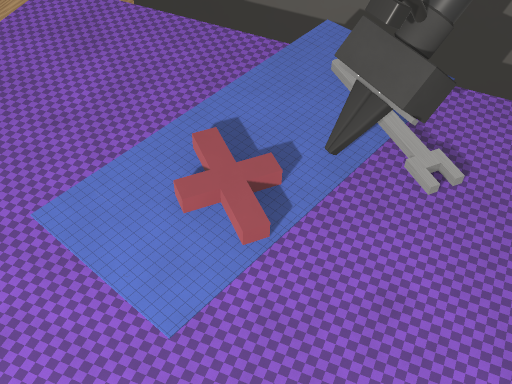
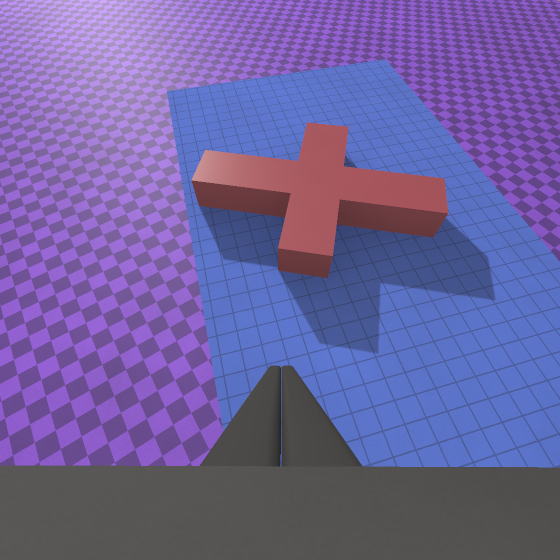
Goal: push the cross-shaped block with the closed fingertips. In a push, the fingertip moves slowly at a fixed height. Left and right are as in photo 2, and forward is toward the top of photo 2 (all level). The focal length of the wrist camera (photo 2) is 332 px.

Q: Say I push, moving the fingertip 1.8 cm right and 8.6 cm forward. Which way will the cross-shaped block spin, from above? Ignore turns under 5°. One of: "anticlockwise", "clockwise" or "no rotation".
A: no rotation

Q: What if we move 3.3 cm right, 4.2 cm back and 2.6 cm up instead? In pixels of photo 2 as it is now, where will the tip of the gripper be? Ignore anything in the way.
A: [388, 493]

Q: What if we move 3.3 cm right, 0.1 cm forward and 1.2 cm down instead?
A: [350, 383]

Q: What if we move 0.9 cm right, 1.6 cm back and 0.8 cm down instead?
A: [301, 419]

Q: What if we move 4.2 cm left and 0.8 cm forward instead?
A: [189, 360]

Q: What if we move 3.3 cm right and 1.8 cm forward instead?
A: [351, 340]

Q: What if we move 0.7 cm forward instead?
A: [281, 363]
